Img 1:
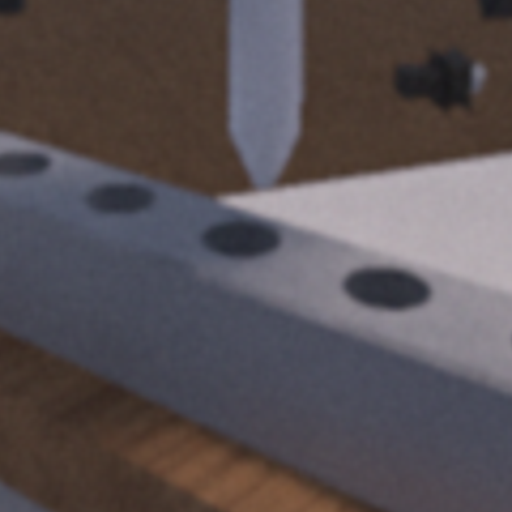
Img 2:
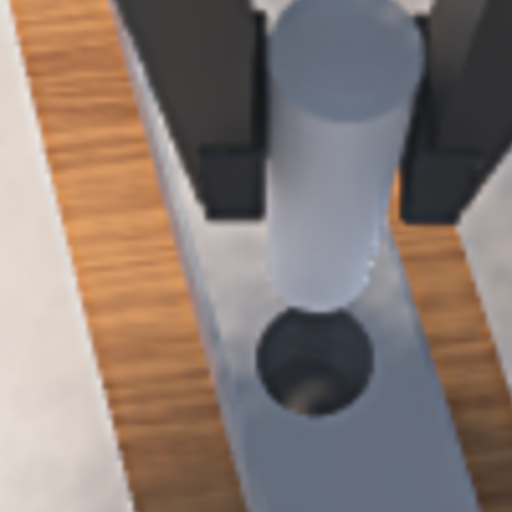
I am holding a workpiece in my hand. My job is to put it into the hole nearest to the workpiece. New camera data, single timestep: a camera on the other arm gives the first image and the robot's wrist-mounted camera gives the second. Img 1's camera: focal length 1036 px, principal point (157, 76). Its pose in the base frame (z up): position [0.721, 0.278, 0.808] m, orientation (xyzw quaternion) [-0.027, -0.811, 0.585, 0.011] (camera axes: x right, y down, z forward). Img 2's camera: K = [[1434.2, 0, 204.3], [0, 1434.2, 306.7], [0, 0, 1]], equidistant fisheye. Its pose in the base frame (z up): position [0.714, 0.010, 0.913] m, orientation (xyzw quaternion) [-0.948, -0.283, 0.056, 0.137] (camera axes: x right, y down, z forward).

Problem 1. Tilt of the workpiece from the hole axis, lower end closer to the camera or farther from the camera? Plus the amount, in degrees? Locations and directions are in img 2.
1° farther

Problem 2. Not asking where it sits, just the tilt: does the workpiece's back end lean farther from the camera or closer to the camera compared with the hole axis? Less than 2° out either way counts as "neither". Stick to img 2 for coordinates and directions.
neither

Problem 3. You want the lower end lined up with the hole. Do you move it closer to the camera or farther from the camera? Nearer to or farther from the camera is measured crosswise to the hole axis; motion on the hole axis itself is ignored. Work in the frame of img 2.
closer

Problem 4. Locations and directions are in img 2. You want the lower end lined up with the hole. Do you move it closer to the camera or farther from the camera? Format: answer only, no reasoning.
closer
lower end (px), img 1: (264, 186)
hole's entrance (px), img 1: (241, 238)
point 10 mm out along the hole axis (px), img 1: (241, 199)
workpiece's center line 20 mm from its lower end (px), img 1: (264, 100)
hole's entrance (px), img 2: (315, 358)
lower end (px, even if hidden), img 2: (314, 287)
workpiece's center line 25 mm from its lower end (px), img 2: (322, 233)
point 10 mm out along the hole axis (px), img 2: (318, 341)
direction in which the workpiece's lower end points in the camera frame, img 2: [0.04, 0.27, 0.96]
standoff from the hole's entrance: 15 mm
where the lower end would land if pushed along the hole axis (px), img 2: (310, 317)
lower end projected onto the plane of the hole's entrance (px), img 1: (262, 248)

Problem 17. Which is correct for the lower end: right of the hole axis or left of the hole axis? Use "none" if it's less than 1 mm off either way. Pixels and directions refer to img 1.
right

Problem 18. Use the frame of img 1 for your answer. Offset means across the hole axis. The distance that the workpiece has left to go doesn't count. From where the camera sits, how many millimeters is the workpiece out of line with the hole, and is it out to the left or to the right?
5 mm, to the right
